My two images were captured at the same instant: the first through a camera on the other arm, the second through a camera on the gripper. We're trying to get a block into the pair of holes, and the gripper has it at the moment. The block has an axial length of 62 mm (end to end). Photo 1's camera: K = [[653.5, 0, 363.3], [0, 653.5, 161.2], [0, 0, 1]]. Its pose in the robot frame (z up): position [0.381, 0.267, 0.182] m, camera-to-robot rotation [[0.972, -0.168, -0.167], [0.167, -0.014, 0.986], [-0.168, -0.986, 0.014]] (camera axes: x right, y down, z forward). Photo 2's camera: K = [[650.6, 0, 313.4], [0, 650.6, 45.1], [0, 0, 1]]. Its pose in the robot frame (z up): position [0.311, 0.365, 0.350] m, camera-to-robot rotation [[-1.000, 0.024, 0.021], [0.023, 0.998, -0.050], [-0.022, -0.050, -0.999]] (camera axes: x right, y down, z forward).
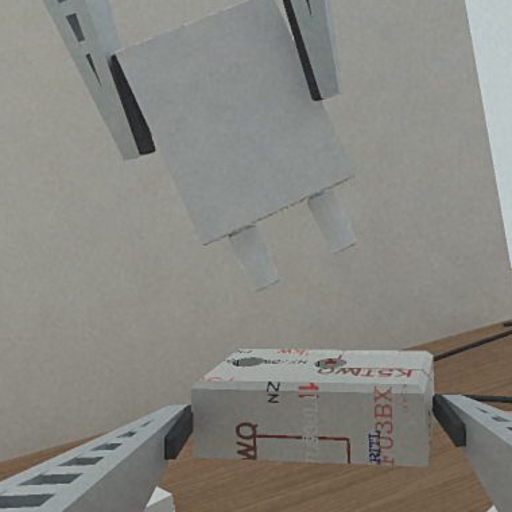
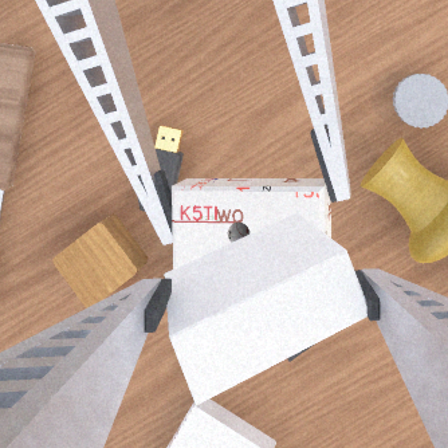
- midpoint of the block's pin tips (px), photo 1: (306, 267)
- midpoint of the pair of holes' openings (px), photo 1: (289, 362)
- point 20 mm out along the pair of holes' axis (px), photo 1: (286, 276)
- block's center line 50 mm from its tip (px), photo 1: (217, 74)
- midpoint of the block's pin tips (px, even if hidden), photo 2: (235, 254)
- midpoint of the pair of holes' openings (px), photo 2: (269, 234)
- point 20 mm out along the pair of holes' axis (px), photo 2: (253, 252)
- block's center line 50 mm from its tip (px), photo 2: (264, 307)
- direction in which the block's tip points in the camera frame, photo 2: [-0.24, 0.09, 0.97]
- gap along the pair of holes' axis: 0.0221 m
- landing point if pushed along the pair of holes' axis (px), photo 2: (253, 234)
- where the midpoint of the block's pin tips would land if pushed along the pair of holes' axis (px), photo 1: (310, 362)
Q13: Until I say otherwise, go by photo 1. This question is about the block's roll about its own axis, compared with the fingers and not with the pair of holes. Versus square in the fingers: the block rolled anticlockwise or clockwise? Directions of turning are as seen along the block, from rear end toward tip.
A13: anticlockwise
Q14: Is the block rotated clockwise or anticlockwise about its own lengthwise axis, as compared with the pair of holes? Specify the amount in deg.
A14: anticlockwise, 20°
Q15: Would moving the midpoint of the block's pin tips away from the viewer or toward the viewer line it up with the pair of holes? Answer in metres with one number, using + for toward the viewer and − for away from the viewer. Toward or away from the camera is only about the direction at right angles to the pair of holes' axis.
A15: -0.0013
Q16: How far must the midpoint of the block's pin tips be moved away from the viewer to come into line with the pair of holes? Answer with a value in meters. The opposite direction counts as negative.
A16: 0.0013
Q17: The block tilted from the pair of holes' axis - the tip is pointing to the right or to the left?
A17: right
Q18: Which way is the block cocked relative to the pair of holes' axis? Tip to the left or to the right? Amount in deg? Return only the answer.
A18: right, 23°
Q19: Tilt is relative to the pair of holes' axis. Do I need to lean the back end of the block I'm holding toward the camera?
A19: Yes.
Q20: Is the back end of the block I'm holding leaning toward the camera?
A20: No.
